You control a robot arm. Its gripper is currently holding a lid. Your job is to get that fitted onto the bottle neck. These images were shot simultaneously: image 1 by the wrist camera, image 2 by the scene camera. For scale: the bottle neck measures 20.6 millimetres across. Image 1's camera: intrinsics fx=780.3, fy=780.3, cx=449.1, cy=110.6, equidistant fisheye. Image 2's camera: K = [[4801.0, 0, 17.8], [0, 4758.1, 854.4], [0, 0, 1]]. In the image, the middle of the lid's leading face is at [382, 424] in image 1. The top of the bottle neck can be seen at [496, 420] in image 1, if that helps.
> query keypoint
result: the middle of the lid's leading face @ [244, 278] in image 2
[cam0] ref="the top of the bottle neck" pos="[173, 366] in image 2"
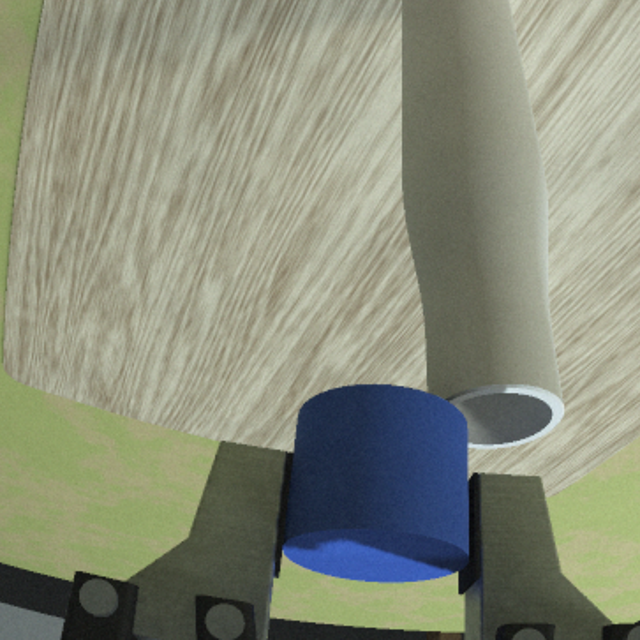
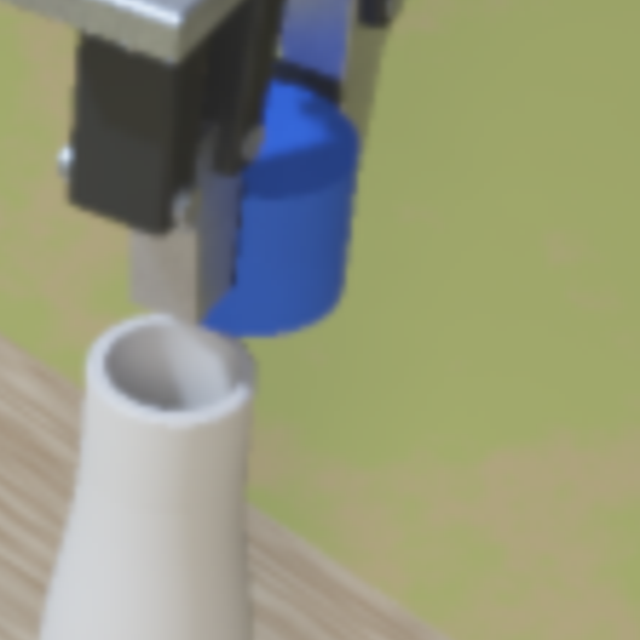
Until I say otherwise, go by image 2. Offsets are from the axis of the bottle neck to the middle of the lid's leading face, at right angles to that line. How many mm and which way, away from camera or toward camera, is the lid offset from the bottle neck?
16 mm away from the camera.
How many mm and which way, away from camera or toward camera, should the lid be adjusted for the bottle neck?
16 mm toward the camera.
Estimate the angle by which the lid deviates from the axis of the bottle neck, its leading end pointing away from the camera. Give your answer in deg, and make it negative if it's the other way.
-3
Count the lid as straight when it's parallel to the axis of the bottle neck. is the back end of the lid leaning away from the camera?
yes
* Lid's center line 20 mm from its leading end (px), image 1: [375, 553]
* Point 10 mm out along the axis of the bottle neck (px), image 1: [502, 479]
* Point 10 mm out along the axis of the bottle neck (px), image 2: [179, 302]
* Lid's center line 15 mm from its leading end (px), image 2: [255, 178]
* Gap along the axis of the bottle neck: 0.002 m
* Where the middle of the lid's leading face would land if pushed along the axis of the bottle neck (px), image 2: [243, 291]
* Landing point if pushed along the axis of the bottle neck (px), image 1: [382, 412]
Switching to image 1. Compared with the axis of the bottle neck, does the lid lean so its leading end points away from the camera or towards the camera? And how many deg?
Towards, 1°
